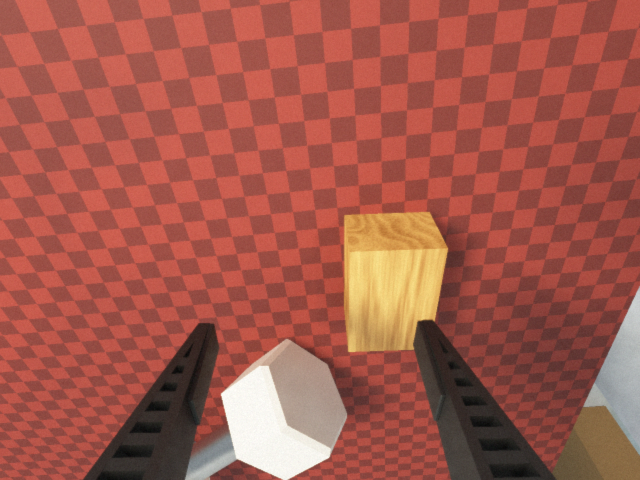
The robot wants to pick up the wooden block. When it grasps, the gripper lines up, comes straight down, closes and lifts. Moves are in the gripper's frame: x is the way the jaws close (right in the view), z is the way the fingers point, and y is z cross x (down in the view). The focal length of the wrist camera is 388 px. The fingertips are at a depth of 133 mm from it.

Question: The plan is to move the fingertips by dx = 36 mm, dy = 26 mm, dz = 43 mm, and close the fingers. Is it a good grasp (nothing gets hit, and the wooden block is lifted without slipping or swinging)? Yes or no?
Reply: No

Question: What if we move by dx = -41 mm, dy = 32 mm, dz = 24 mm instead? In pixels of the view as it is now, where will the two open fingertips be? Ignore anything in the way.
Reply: (144, 345) and (300, 343)

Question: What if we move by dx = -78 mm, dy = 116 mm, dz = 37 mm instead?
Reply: (126, 427) and (242, 425)

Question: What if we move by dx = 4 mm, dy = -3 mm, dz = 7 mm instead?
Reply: (229, 314) and (421, 311)

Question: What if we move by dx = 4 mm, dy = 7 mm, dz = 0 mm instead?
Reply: (232, 348) and (424, 345)

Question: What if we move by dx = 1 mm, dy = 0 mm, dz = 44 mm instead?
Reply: (239, 259) and (394, 257)

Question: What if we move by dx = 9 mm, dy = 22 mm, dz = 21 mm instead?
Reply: (256, 332) and (417, 330)

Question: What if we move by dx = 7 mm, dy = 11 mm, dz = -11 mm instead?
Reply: (237, 384) and (439, 380)
